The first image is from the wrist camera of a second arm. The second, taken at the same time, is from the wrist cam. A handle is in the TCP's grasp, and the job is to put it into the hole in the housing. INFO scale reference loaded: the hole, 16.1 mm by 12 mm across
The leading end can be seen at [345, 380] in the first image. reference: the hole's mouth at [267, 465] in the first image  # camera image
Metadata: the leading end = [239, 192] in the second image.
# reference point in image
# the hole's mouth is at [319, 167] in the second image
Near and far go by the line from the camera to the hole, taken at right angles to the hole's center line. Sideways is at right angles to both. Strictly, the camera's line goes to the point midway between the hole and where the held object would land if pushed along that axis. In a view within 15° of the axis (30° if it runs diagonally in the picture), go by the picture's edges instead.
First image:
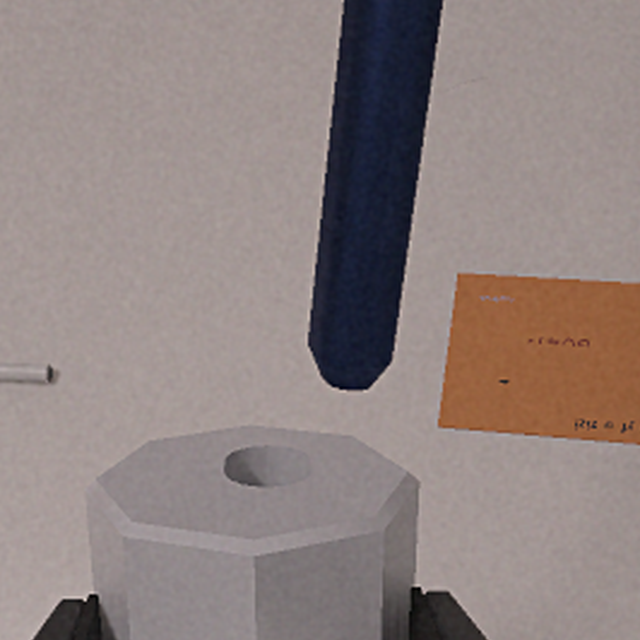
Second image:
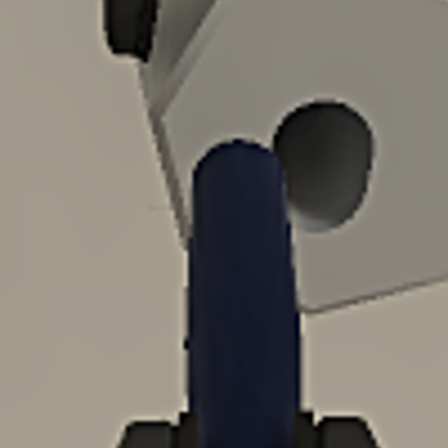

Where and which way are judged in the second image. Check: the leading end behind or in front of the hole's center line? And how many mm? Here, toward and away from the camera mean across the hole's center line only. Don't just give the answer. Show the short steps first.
The second image: leading end at [239, 192], hole at [319, 167]
The first image: leading end at [345, 380], hole at [267, 465]
Let g be the gap along the axis, d the offset away from the second image's camera, and s the offset to the right in the second image
s ≈ -9.4 mm
In the second image it looks -1.0 mm out along the axis: 0.35 g + 0.94 d + 0.05 s = -1.0
In the first image it looks 11.1 mm out along the axis: 0.94 g + 0.31 d - 0.18 s = 11.1
Solving: g = 11.6 mm, d = -4.9 mm
=> In front, 4.9 mm
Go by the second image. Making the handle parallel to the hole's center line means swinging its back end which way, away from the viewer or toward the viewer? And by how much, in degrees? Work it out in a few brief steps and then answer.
Leading end at [239, 192]
50 mm back along its center line: [243, 360]
If it were straight, that would be at [298, 382]
The difference has a component of 38.4 px toward the viewer
At about 10.36 px/mm, that's 38.4 / 10.36 = 3.7 mm
Its back end leans asin(3.7 / 50) = 4° that way, so its leading end points away from the viewer
=> Away, 4°
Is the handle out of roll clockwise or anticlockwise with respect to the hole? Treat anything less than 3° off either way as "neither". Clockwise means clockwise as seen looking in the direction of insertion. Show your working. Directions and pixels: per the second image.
Across its leading end, its midline runs from [211, 193] to [266, 191]
Matched to the hole, that would run from [211, 188] to [266, 196]
So it's rolled about 11° anticlockwise
=> Anticlockwise
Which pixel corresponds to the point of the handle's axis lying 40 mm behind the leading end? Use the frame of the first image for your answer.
[385, 56]
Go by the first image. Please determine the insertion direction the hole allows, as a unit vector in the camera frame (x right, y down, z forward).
[0.02, 0.91, 0.42]
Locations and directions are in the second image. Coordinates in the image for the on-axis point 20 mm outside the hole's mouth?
[345, 228]
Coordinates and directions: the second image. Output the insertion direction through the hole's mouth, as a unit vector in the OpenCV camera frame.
[-0.08, -0.39, 0.92]
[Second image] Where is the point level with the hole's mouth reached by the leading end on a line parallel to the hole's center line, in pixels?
[228, 158]
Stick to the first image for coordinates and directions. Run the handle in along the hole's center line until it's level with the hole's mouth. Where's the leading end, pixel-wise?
[344, 463]
